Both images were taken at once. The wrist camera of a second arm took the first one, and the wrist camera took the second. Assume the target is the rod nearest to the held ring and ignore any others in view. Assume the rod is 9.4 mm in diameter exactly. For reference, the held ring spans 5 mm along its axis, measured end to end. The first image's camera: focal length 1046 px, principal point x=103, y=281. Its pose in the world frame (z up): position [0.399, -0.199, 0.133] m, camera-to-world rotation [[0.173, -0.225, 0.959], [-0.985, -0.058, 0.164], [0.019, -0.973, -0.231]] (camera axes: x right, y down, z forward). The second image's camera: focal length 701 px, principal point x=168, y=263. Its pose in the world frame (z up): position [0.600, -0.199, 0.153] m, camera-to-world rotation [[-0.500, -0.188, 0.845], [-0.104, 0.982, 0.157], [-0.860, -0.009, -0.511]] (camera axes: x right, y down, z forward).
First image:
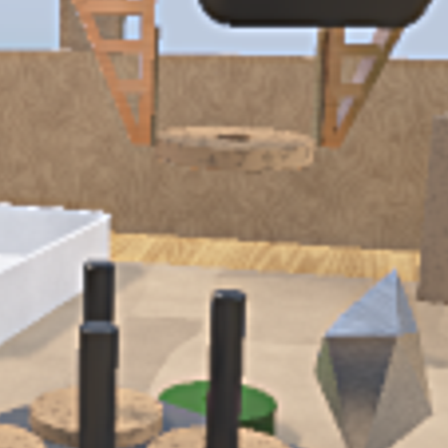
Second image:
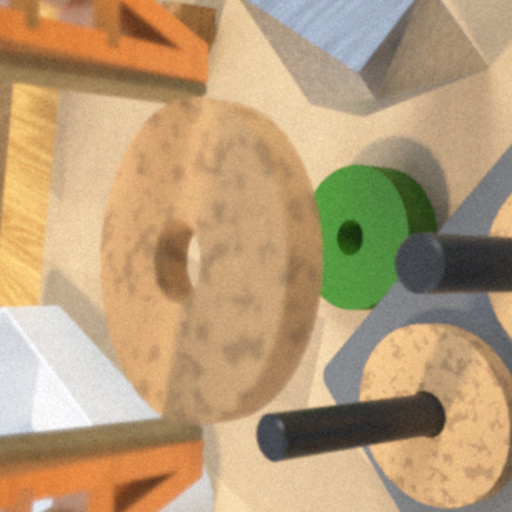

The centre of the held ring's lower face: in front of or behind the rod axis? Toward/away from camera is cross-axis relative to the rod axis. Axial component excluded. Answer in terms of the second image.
Behind
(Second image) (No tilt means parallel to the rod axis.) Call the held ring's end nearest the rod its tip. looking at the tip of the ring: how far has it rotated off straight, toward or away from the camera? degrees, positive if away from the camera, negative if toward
+3°
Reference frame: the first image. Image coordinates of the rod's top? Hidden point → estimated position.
x=229, y=292
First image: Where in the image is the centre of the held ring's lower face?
x=233, y=158
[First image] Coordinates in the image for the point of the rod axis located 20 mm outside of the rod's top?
x=232, y=218
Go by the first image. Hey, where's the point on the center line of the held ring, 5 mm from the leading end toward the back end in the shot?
x=234, y=139
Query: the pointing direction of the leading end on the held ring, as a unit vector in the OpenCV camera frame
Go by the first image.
[-0.02, 0.96, 0.27]
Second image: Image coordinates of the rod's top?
x=416, y=263
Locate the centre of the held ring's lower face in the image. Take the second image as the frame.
x=210, y=261
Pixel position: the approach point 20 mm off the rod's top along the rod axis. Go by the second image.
x=317, y=262
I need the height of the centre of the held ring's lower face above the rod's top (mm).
35.4
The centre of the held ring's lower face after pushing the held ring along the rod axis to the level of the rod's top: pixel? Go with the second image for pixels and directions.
x=396, y=263
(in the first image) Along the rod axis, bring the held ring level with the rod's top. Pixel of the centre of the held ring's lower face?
x=227, y=289
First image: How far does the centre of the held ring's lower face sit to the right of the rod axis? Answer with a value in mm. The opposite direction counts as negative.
-0.6
